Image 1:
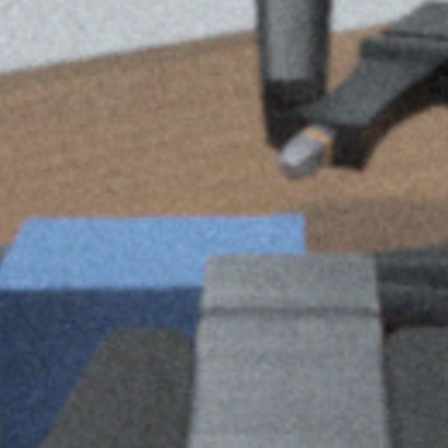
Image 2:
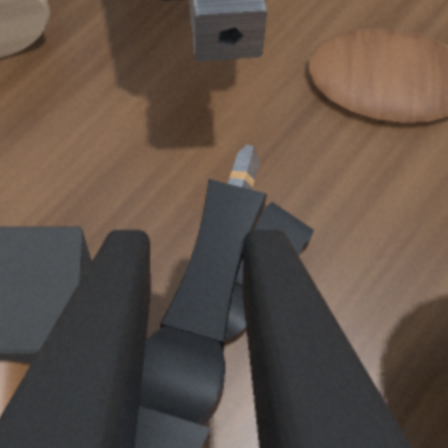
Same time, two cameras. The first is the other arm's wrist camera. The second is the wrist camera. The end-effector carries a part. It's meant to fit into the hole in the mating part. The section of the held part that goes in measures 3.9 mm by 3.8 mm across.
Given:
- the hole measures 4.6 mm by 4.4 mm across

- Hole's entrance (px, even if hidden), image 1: [289, 328]
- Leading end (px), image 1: [287, 169]
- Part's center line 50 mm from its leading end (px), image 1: [439, 49]
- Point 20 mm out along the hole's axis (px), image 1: [289, 232]
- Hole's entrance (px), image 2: [230, 36]
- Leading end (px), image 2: [250, 147]
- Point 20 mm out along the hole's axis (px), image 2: [243, 122]
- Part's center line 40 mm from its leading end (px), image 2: [178, 383]
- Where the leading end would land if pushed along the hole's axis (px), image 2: [231, 24]
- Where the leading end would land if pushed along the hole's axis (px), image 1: [287, 289]
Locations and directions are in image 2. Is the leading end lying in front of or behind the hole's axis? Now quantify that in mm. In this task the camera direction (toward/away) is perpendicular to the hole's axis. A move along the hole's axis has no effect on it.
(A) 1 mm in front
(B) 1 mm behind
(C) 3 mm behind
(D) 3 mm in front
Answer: D
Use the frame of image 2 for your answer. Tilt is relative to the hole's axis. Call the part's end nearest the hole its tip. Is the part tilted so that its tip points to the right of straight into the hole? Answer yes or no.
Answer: yes
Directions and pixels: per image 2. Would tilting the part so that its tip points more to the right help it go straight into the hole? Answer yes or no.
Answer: no
